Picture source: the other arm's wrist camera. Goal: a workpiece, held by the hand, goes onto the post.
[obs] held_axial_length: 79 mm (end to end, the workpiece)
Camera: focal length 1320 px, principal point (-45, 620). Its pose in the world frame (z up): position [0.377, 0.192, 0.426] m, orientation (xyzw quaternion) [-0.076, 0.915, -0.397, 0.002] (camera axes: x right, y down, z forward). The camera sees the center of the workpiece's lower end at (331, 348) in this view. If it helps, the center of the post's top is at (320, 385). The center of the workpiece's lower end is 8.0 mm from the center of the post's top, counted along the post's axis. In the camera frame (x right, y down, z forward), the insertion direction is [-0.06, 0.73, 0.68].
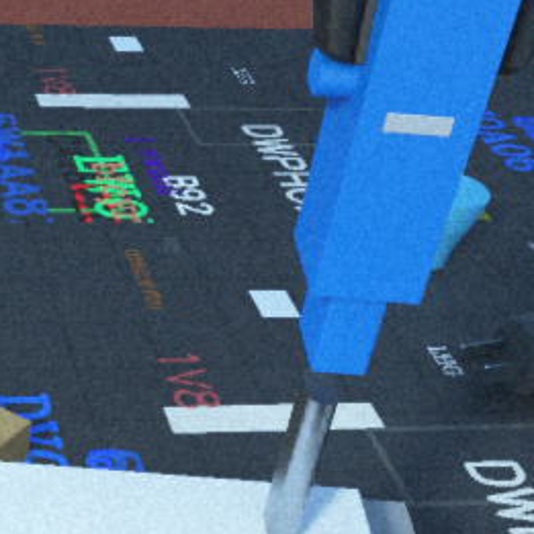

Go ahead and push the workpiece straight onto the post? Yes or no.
Yes. It's lined up and straight, so slide it straight on.
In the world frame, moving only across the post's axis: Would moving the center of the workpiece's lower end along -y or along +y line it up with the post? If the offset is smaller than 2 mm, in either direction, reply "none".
none
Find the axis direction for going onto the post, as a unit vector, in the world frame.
[0.00, 0.00, -1.00]
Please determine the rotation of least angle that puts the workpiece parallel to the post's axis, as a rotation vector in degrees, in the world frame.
[0, 0, 0]
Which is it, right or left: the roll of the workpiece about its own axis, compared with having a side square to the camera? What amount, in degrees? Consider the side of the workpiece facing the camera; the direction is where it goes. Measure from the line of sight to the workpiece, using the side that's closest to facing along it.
17.0° right
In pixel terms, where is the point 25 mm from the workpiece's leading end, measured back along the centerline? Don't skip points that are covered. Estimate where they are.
(367, 222)
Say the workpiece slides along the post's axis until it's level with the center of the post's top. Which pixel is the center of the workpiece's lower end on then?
(320, 385)
